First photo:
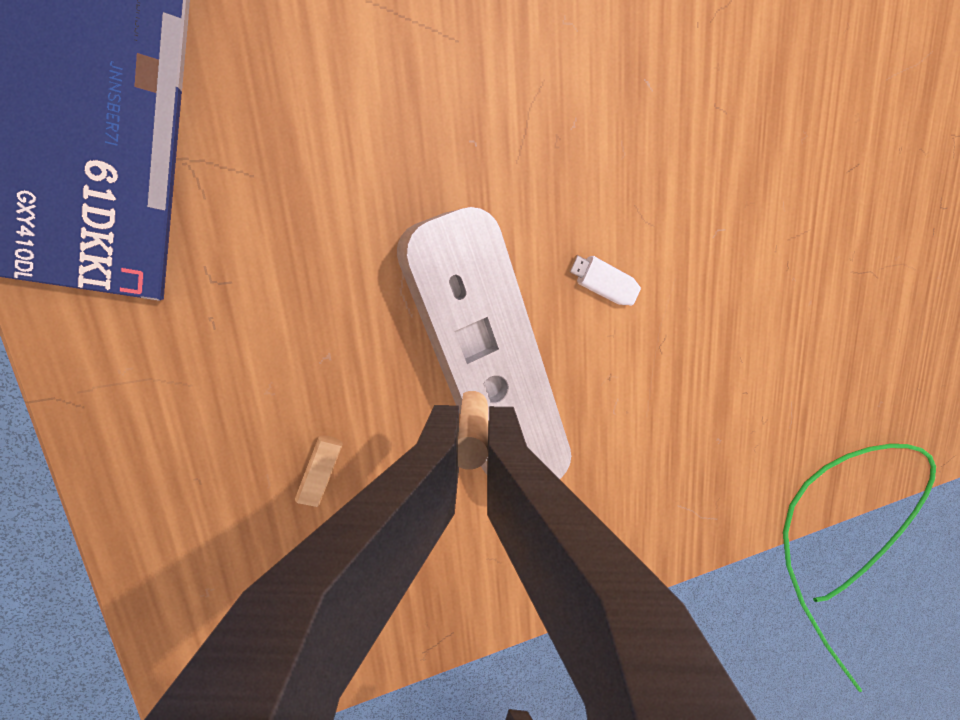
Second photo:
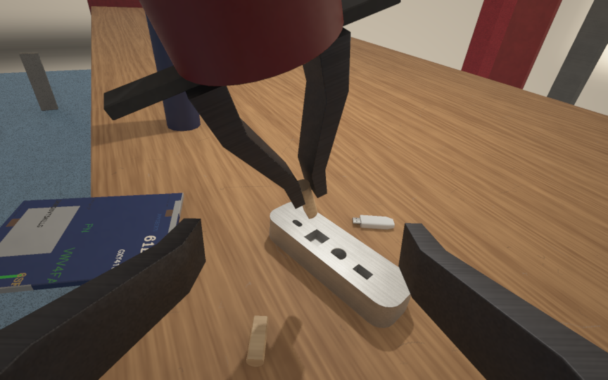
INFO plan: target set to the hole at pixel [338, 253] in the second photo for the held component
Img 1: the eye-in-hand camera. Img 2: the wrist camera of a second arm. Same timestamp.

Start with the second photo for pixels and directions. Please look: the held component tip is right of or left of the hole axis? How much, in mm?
23 mm left
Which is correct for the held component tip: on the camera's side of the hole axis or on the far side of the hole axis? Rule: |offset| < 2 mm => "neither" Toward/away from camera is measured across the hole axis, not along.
camera's side
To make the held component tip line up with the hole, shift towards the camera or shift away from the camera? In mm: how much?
5 mm away
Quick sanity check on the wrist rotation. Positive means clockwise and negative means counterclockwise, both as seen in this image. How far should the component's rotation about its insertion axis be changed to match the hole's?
-19.9°
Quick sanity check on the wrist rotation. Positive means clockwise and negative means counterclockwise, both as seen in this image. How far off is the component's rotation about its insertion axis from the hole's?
19.9°
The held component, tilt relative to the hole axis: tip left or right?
right
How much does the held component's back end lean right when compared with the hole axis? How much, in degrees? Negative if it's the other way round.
-12.8
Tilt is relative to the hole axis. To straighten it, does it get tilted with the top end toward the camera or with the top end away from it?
Top away
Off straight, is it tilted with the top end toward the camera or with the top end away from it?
Top toward
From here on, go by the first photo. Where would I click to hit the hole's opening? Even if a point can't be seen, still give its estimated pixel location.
[495, 389]
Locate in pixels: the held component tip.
[472, 405]
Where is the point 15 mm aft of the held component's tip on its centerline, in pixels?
[470, 429]
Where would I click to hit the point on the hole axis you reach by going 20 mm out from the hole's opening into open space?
[515, 405]
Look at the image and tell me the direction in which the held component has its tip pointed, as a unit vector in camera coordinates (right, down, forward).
[0.01, -0.37, 0.93]
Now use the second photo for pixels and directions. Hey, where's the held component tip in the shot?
[310, 212]
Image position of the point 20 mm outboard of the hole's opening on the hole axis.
[342, 232]
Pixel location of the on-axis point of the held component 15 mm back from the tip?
[305, 198]
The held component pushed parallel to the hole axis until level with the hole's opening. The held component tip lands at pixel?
[306, 253]
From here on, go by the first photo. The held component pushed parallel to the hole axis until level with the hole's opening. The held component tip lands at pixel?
[441, 374]
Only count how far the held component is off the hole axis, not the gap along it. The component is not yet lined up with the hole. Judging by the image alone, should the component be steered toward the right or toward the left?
Toward the right
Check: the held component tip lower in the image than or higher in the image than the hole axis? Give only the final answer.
higher
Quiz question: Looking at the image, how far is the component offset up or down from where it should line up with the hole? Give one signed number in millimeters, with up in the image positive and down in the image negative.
+8 mm
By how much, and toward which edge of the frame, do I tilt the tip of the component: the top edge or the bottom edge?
7.6° toward the bottom edge
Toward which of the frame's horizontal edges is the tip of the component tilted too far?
Toward the top edge
